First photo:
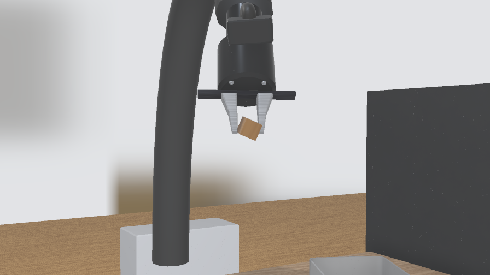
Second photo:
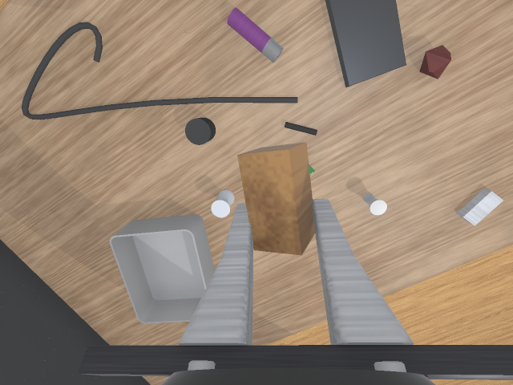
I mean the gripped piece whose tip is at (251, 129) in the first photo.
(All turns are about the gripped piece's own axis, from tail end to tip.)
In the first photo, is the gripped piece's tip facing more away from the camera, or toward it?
toward

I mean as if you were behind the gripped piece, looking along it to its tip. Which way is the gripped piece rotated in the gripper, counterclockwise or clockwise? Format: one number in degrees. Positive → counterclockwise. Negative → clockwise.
22.9

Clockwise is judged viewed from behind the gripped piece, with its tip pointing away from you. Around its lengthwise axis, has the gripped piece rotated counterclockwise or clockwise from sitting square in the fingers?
counterclockwise

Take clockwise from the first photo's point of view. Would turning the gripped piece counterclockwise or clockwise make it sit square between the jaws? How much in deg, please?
counterclockwise, 22.9°
